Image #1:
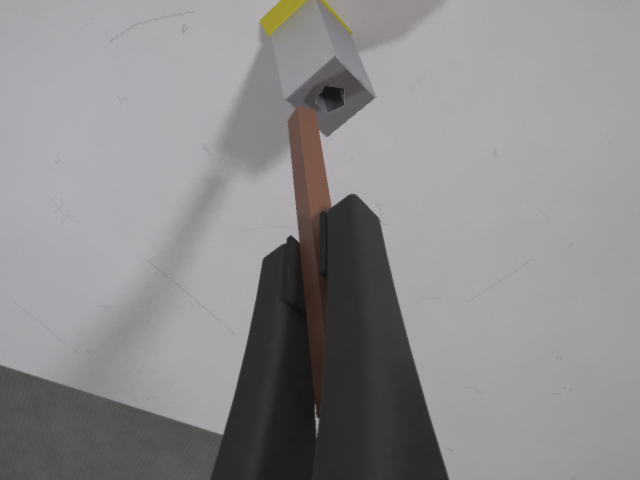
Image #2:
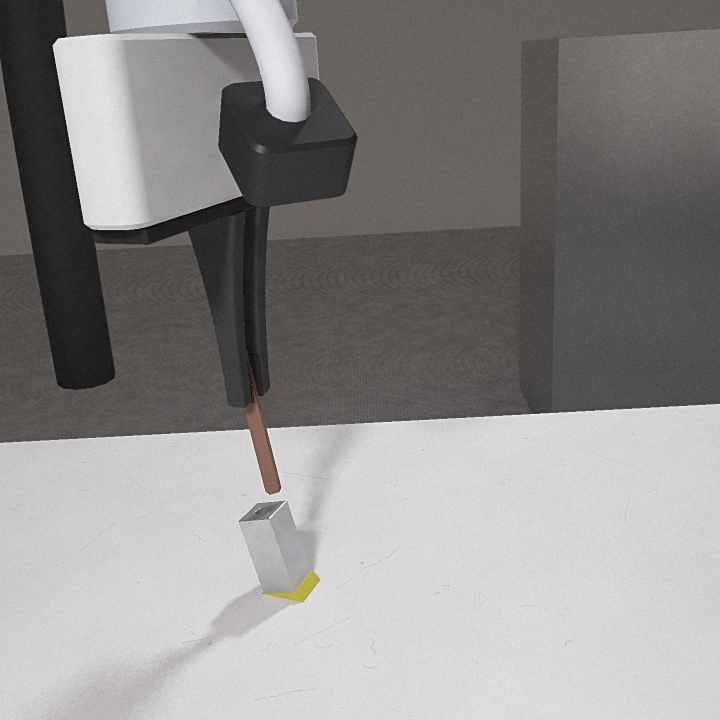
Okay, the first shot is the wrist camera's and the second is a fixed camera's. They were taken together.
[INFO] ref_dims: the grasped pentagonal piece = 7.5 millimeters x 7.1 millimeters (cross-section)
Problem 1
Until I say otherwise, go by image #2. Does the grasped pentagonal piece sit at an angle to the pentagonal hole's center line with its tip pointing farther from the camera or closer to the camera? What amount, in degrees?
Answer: Farther, 1.6°
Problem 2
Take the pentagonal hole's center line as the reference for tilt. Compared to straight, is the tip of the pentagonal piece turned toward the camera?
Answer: No
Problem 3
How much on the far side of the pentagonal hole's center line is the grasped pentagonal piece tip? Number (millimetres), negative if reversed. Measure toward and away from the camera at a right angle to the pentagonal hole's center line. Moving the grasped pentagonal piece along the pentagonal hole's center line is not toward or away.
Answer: 3.0
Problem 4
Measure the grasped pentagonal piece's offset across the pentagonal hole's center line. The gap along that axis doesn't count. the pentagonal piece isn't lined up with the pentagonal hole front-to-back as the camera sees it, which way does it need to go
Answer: forward, toward the camera
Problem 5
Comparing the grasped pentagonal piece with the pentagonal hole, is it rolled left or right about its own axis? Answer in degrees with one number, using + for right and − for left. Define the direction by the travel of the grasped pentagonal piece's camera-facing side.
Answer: -0.8
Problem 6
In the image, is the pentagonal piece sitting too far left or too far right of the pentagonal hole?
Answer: Right
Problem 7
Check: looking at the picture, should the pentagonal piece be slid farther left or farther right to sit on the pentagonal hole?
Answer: Farther left
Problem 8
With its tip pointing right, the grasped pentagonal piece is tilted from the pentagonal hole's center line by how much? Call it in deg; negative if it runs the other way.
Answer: -4.2
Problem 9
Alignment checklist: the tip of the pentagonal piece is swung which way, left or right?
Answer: left
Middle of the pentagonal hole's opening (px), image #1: (331, 99)
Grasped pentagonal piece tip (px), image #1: (303, 118)
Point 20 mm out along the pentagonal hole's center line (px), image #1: (346, 144)
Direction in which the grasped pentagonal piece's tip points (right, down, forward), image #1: [-0.09, -0.66, 0.75]
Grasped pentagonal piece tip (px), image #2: (273, 491)
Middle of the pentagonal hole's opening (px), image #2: (262, 510)
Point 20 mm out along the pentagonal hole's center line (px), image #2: (248, 470)
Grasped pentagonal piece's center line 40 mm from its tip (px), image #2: (252, 408)
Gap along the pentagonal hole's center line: 5.7 mm
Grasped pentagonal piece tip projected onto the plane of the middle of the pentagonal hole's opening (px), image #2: (277, 502)
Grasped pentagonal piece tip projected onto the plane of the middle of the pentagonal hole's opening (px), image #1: (300, 106)
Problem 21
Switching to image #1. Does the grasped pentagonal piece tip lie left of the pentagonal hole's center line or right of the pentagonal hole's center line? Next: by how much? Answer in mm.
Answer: Left, 8.0 mm
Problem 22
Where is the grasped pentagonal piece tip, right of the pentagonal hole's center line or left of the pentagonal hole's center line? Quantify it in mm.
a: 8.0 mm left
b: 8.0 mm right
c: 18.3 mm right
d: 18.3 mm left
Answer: a
